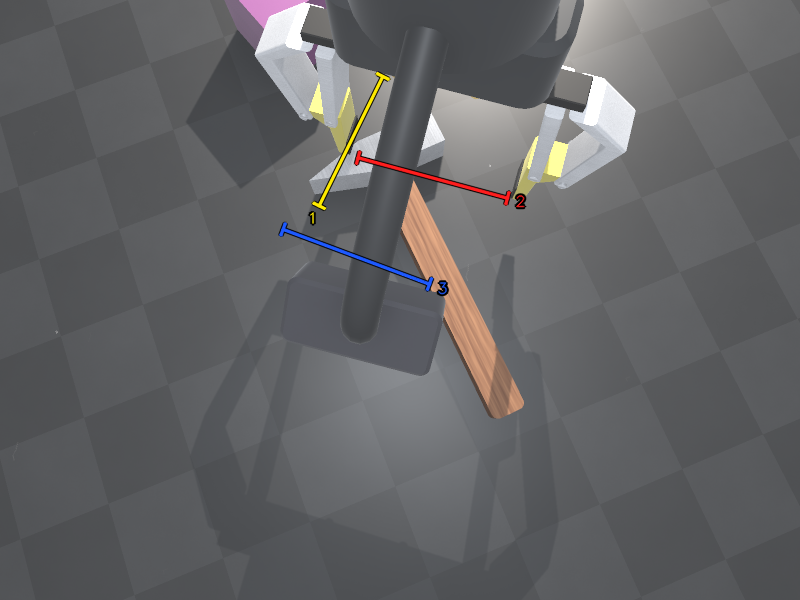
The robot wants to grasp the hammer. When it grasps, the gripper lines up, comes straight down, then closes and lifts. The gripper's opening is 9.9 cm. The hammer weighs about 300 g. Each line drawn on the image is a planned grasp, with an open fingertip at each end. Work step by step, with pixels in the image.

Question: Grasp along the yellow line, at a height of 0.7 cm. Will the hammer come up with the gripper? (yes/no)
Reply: Open fingertips: (319, 205) and (382, 76)
Way in: clear.
The fingers overlap it by 1.6 cm from their tips.
Width at the pads: 2.4 cm
Once gripped, the pads press on it about 15° from head-on.
Weight: about 300 g
Center of mass: (393, 169), 3.7 cm horizontally from the middle of where it's gripped
The pads can hold that.
Answer: yes
